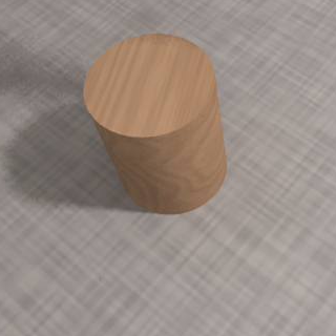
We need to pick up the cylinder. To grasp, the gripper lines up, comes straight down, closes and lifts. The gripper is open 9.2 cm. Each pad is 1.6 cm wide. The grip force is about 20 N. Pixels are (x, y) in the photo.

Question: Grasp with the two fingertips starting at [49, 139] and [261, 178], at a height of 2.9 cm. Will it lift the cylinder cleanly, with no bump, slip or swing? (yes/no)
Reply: yes
